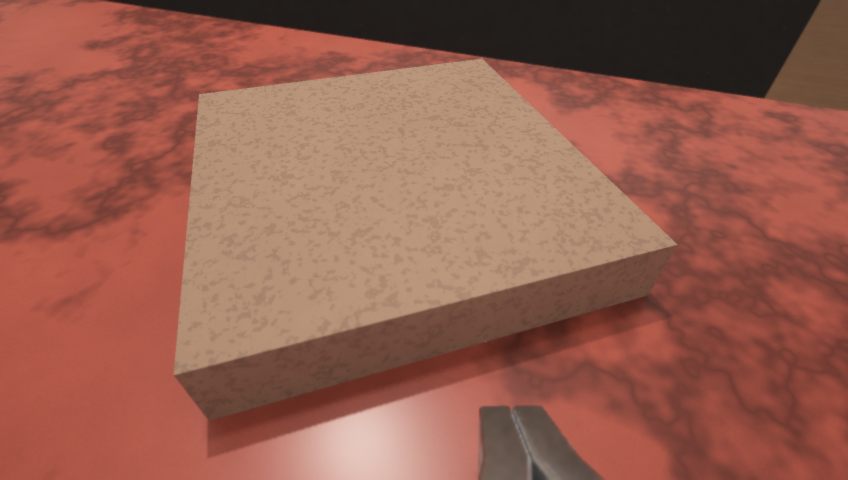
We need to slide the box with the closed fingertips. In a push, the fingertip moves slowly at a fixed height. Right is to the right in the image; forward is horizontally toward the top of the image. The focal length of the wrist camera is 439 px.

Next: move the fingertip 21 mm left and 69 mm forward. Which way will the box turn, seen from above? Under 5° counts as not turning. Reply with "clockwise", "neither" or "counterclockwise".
neither

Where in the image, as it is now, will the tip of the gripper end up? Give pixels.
(423, 240)
